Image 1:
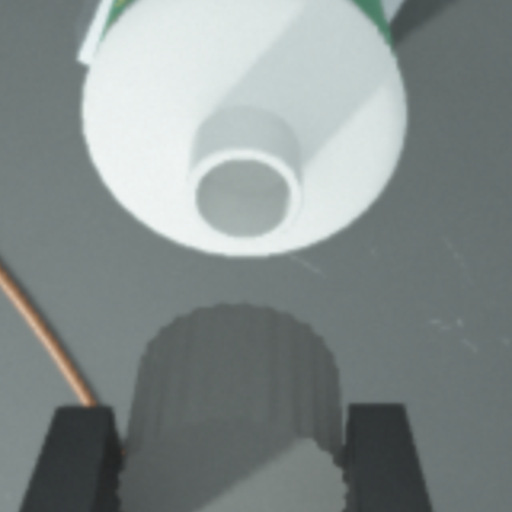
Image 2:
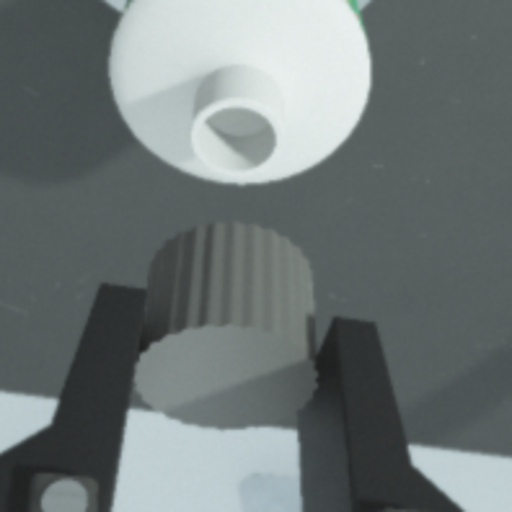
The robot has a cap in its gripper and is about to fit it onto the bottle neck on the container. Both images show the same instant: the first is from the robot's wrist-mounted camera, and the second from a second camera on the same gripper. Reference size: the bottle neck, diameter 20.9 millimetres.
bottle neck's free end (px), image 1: [243, 199]
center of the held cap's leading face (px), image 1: [238, 380]
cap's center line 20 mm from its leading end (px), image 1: [232, 495]
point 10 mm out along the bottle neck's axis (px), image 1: [242, 233]
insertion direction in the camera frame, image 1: [-0.02, -0.64, 0.76]
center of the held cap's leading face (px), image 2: [230, 280]
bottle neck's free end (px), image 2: [237, 140]
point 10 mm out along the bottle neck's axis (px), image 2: [236, 167]
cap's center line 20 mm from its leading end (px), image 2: [226, 379]
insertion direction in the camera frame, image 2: [-0.01, -0.65, 0.76]
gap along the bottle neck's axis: 0.0431 m
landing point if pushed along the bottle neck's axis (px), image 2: [237, 137]
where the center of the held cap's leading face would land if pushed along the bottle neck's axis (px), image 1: [244, 203]
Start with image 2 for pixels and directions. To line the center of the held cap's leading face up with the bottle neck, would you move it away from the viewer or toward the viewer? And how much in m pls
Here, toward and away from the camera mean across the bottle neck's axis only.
away, 0.0008 m
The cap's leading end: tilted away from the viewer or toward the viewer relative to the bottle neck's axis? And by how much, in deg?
toward, 2 degrees
